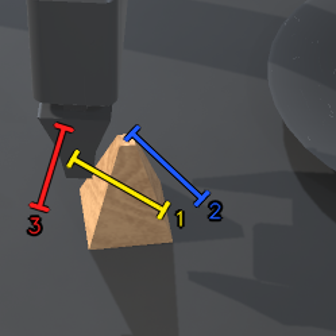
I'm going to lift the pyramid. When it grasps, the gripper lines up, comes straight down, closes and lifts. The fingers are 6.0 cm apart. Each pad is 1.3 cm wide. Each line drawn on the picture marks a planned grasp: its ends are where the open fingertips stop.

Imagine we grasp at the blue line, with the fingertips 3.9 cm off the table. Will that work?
No
